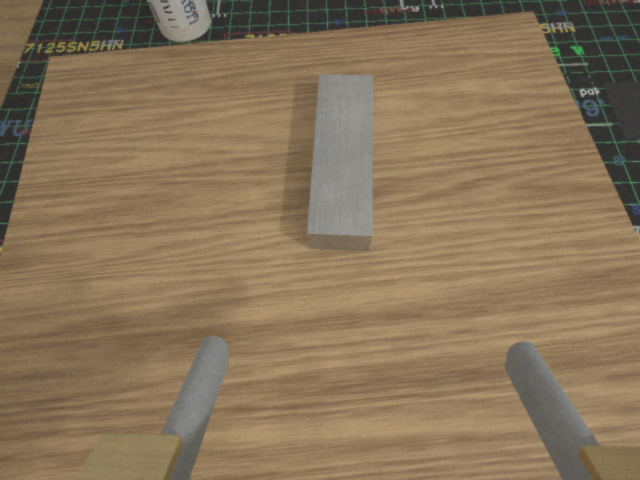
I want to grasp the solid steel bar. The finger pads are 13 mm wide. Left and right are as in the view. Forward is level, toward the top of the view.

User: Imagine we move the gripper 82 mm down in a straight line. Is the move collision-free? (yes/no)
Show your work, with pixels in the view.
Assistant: Path of the gripper's tip: [365, 354] to [353, 378]
Height above the table: 139 mm to 57 mm
Nothing is in the way.
Answer: yes
